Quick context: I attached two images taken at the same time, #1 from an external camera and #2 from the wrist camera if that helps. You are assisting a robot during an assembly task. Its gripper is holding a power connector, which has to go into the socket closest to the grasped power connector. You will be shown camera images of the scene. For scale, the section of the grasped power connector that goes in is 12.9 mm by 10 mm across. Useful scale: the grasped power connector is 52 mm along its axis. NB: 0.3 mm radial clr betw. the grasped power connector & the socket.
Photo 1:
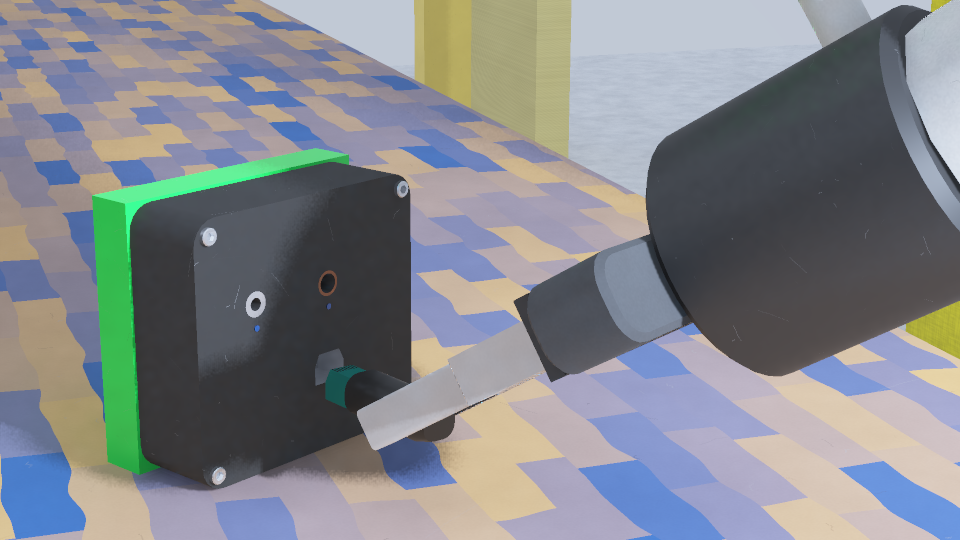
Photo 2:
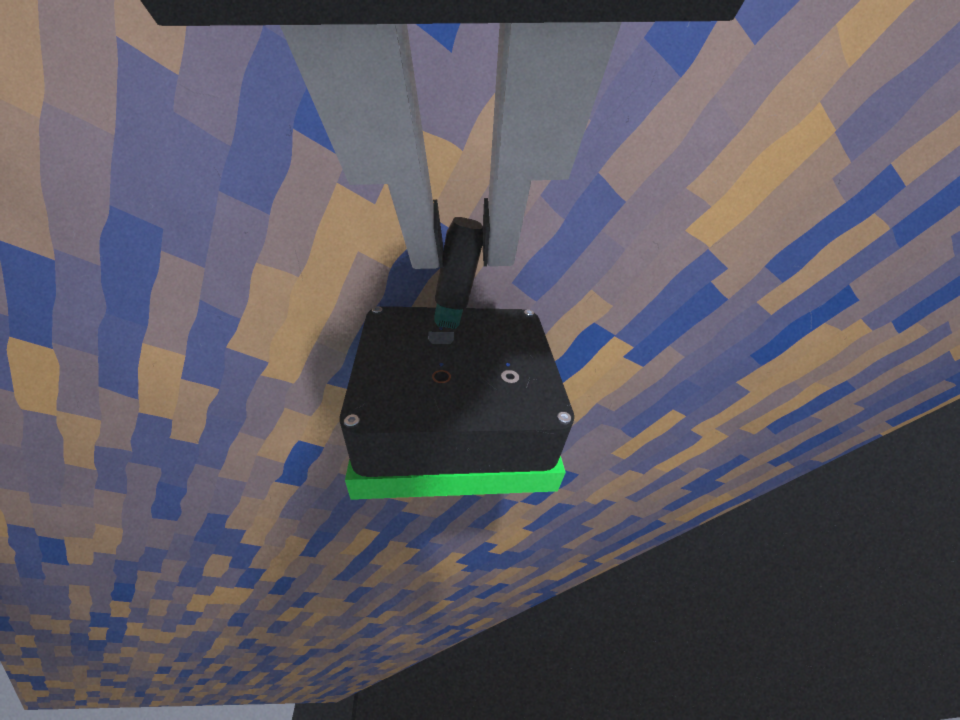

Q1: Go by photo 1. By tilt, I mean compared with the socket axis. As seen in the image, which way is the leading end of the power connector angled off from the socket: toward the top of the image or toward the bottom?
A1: top
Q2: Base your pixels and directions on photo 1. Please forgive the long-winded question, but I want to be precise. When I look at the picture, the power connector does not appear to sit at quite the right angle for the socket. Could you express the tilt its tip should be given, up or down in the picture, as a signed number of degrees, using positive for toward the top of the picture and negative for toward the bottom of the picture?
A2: -4°
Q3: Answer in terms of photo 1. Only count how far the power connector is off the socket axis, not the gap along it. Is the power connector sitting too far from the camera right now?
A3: No
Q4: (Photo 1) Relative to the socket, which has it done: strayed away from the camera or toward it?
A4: toward
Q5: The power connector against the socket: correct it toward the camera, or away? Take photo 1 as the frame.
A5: away
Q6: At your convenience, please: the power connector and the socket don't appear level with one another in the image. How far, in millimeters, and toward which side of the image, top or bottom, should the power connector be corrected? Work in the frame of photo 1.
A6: Toward the top, 3.6 mm
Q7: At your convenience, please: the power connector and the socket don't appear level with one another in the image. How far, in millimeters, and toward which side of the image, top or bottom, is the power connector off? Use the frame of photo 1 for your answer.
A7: Toward the bottom, 3.6 mm
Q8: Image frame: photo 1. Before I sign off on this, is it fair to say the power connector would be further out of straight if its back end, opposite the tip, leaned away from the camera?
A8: No
